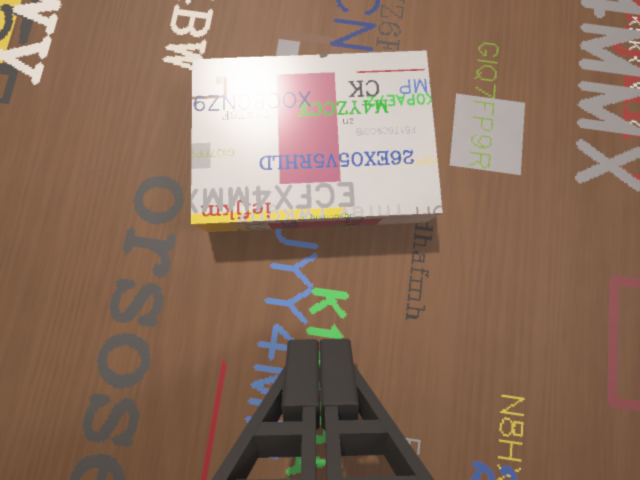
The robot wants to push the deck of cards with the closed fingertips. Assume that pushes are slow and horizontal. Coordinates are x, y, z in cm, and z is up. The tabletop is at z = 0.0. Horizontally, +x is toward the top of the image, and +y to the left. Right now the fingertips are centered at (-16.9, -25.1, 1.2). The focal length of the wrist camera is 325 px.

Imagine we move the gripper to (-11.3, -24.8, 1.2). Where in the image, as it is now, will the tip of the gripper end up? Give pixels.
(312, 188)

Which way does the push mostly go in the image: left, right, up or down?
up

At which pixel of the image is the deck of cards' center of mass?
(313, 144)

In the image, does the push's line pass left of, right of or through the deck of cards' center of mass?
Through it

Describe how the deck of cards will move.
It slides along with almost no turn.
